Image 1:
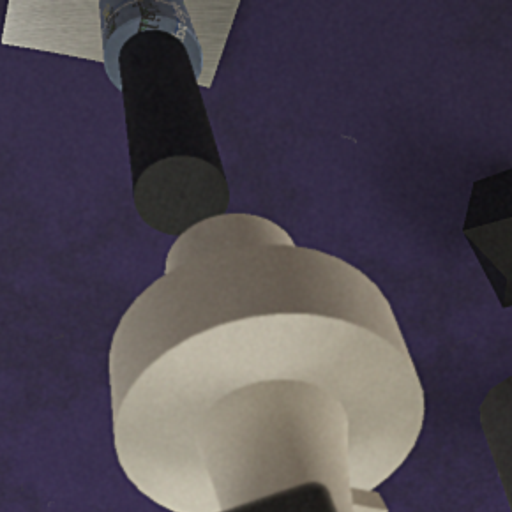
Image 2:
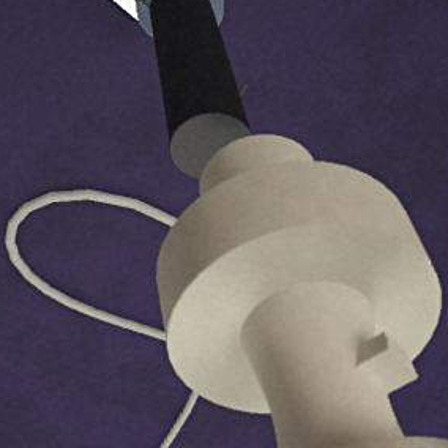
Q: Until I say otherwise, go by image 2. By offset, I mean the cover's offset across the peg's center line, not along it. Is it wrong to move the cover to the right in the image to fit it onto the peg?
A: Yes
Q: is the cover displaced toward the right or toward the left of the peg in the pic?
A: toward the right
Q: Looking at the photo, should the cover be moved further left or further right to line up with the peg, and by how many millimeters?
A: Further left, 6.7 mm
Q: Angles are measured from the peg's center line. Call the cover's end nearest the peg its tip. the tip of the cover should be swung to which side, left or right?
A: right
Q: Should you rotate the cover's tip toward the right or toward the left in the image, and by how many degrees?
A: Toward the right, 3°
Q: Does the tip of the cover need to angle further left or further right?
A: Further right
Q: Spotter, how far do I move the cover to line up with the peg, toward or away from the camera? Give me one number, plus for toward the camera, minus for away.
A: -2.3 mm
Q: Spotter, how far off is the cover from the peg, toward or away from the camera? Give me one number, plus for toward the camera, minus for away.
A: +2.3 mm
